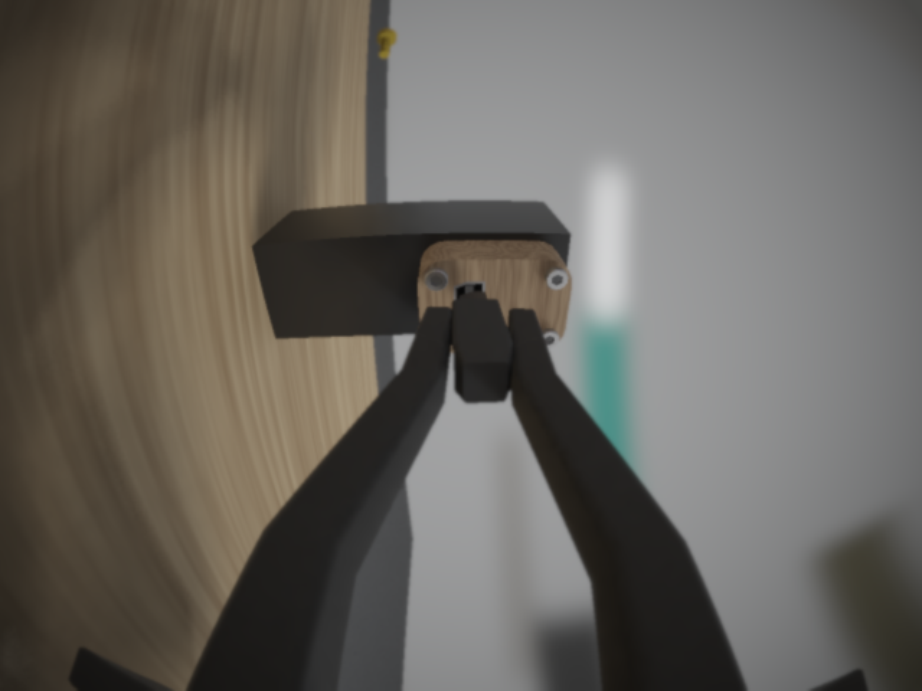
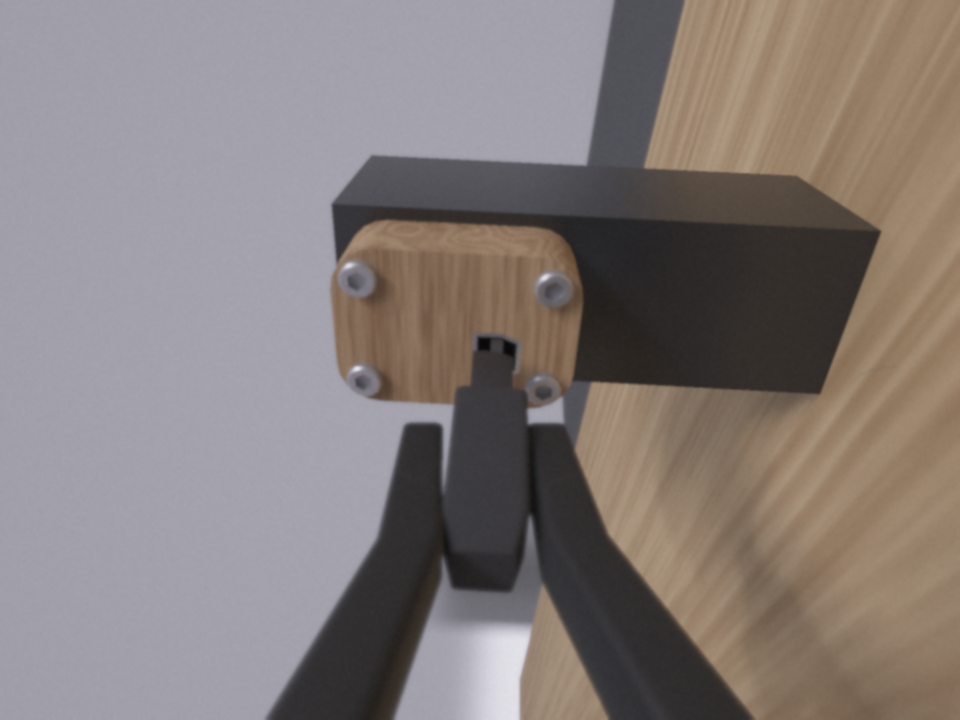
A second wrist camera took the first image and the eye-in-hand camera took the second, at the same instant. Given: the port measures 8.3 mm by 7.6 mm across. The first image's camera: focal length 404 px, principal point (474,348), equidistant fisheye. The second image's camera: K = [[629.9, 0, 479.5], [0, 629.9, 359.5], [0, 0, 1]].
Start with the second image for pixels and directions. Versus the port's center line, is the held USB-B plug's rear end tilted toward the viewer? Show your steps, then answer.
Leading end at (492,367)
30 mm back along its center line: (486,498)
If it were straight, that would be at (487,477)
The difference has a component of 23.2 px away from the viewer
At about 5.25 px/mm, that's 23.2 / 5.25 = 4.4 mm
Its rear end leans asin(4.4 / 30) = 8° that way, so its leading end points toward the viewer
Final answer: No
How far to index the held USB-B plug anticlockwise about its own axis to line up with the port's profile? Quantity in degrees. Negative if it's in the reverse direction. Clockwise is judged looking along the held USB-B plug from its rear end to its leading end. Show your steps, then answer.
Across its leading end, its midline runs from (472,366) to (512,368)
Matched to the port, that would run from (472,366) to (512,368)
So it's rolled about 0°
Final answer: 0
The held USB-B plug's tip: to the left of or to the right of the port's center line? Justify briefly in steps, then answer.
Leading end at (492,367), port at (496,356)
Gap along the axis ≈ 4.6 mm
Pushed straight in, it lands at (493,355)
Its miss has a component of 3.3 px to the left
Scale that way ≈ 5.27 px/mm
Offset = 3.3 / 5.27 = 0.6 mm
Final answer: Left
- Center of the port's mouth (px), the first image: (469,296)
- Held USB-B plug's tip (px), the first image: (472,304)
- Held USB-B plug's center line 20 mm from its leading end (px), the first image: (477,334)
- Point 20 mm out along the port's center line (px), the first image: (473,334)
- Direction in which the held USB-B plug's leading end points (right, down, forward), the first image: [-0.06, -0.45, 0.89]
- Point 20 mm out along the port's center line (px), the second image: (494,418)
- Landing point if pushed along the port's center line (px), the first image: (471,297)
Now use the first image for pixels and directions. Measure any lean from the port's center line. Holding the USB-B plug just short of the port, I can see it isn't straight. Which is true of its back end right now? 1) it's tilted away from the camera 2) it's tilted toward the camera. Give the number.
2
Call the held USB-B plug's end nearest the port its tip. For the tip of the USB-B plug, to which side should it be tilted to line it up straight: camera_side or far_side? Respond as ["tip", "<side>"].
["tip", "camera_side"]
